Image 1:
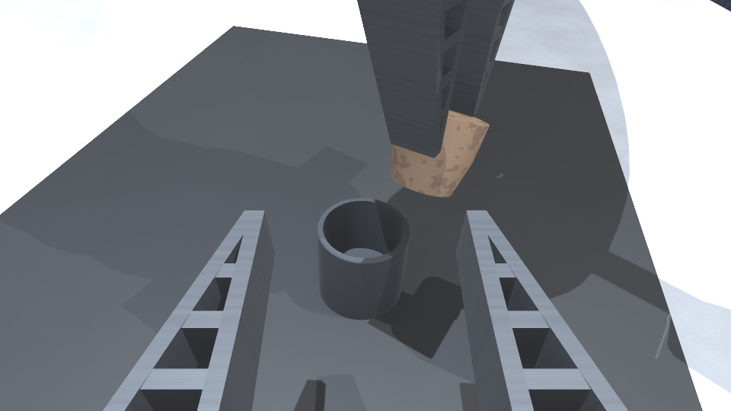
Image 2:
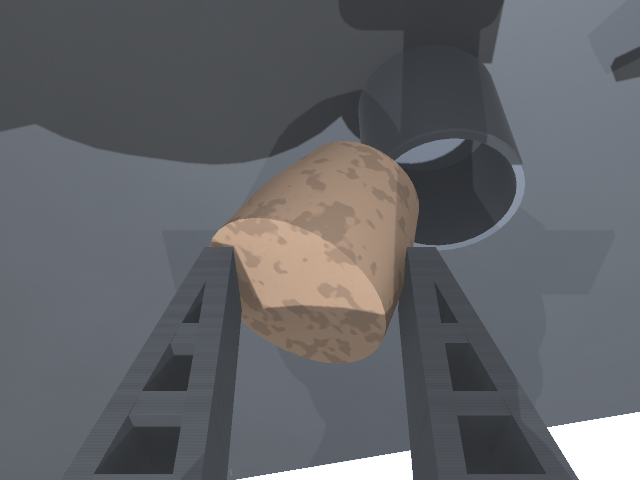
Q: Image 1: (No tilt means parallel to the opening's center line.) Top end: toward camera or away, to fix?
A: toward

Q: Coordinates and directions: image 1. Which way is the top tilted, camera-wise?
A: Away from the camera.

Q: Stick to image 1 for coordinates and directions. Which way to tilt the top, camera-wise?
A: Toward the camera.

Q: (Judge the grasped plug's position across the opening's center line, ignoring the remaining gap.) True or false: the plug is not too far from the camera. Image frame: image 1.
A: False

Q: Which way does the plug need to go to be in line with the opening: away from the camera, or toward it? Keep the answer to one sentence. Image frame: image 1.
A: It needs to go toward the camera.

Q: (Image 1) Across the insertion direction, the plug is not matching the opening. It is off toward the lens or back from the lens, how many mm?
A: Back from the lens, 12 mm.

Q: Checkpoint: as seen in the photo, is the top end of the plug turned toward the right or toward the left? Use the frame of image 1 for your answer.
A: right

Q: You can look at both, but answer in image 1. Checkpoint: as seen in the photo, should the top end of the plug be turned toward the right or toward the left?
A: left

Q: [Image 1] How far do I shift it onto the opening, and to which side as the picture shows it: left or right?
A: 18 mm to the left

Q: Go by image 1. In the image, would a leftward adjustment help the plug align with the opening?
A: Yes
